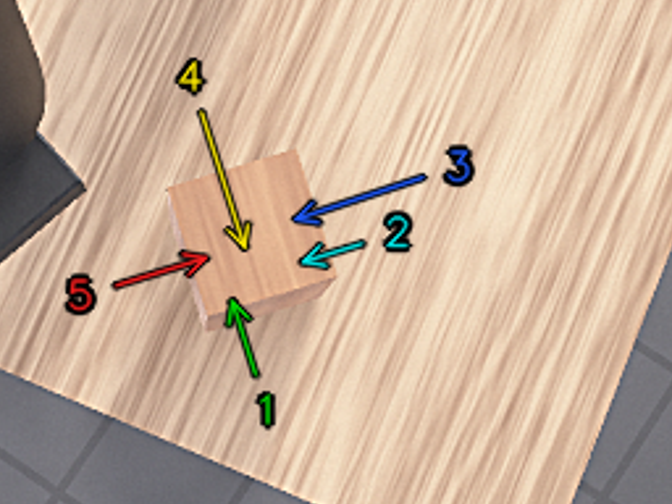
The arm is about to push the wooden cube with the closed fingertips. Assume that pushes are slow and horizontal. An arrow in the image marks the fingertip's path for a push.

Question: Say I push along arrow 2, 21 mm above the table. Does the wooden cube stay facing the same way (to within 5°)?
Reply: No.
